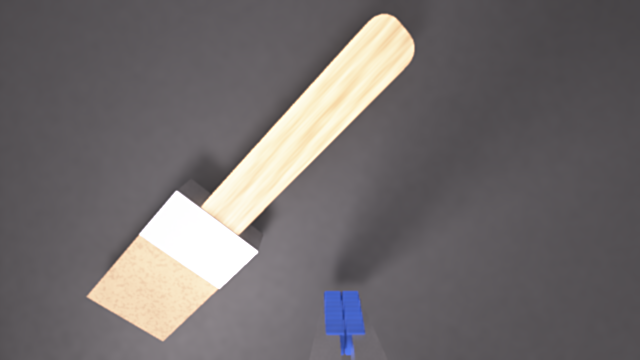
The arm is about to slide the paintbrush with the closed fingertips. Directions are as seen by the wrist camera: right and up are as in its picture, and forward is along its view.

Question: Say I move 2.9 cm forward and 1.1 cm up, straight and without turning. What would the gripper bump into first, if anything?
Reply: The table

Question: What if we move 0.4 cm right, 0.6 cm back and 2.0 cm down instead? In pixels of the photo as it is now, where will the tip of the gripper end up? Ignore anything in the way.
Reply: [350, 351]

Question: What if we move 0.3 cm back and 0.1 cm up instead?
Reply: [341, 302]

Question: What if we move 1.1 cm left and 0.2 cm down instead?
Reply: [316, 303]

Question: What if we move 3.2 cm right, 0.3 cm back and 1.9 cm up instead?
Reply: [411, 261]
